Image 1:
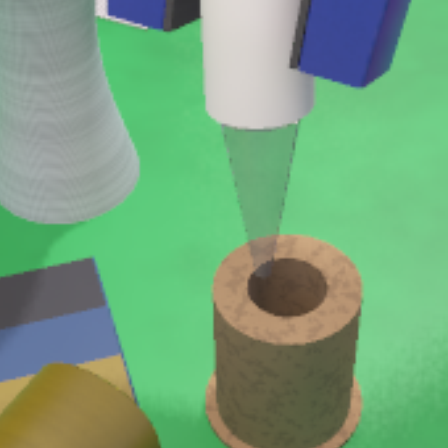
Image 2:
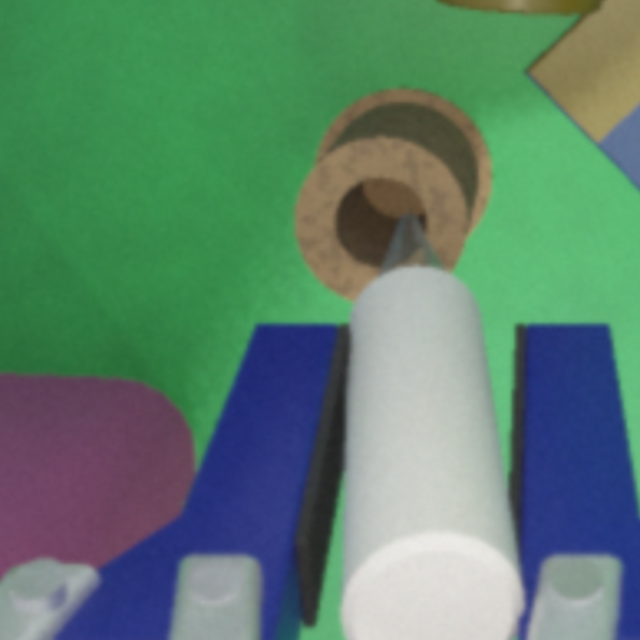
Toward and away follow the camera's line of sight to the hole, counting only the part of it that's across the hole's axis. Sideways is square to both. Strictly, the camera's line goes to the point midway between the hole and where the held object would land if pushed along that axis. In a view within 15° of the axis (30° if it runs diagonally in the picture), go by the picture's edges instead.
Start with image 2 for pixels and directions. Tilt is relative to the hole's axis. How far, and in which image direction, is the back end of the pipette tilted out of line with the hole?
11° to the right
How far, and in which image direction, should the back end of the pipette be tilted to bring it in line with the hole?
11° to the left
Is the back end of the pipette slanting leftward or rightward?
It slants rightward.
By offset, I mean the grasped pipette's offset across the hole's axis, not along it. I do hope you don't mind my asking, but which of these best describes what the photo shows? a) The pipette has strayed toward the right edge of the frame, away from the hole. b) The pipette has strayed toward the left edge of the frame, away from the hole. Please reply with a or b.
a
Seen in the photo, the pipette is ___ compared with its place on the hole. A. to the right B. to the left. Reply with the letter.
A
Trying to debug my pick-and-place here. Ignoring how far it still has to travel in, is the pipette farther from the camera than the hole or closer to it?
Closer
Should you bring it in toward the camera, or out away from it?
Out away from it
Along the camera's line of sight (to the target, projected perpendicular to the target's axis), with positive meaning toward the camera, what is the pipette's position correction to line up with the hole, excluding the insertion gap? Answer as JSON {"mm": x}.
{"mm": -2}
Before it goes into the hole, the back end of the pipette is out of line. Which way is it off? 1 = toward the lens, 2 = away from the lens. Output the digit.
2
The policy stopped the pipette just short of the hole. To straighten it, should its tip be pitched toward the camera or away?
Its tip should be pitched away from the camera.
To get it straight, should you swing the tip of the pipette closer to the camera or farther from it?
farther
